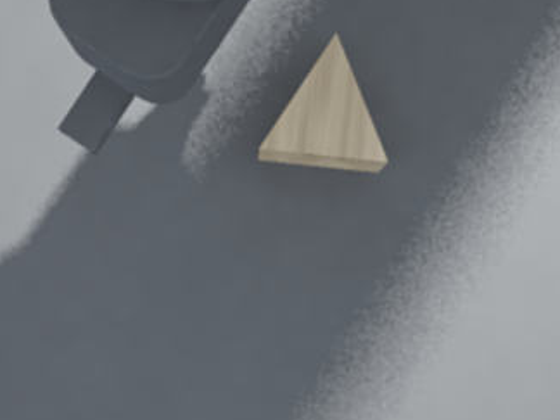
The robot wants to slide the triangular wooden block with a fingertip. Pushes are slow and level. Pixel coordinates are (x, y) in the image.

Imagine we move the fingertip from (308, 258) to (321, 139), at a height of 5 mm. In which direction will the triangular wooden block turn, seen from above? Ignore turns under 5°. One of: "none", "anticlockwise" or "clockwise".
none
